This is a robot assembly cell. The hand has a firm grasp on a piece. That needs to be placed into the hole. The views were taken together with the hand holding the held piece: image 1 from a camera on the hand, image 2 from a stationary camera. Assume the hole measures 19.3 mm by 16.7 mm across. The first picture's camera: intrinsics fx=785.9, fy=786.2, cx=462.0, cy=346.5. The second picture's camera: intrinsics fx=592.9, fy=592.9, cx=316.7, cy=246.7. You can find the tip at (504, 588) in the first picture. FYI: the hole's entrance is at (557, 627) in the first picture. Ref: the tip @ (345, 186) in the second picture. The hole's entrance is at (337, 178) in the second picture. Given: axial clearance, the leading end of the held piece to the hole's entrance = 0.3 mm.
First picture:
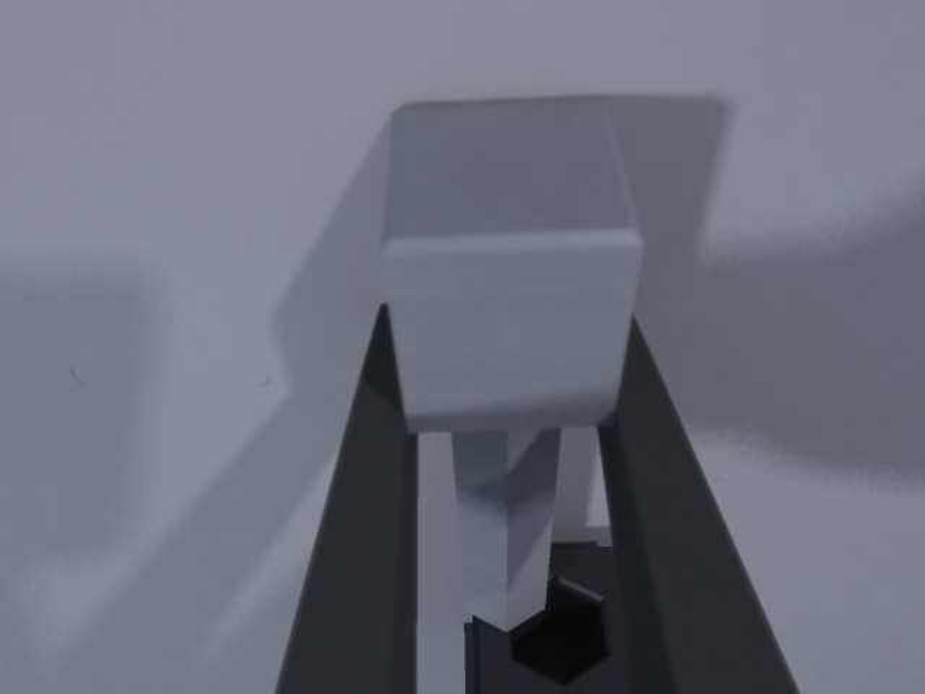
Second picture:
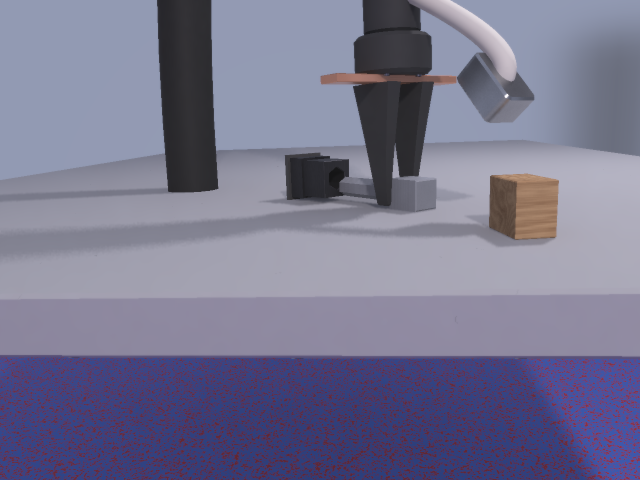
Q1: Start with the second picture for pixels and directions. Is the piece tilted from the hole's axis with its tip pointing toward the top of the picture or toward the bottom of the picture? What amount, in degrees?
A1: up, 1°

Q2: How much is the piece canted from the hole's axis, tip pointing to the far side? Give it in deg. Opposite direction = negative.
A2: 1

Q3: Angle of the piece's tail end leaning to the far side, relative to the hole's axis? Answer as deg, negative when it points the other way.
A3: -1

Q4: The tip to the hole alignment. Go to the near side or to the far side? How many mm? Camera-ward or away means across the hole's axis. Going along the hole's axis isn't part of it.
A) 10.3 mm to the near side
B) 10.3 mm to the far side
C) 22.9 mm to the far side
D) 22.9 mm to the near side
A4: A

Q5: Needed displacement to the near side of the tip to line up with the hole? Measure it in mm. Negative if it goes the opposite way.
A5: 10.3
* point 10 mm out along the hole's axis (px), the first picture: (559, 603)
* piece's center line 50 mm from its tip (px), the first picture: (504, 429)
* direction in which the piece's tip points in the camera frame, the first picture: [0.04, 0.67, 0.74]
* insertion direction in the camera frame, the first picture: [0.05, 0.66, 0.75]
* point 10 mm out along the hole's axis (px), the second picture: (344, 179)
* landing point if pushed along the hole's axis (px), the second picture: (345, 186)
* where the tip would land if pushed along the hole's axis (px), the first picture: (504, 589)

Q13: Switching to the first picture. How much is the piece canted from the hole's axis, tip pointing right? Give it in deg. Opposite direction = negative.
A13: -1

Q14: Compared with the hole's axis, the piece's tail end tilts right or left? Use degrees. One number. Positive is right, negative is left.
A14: 1
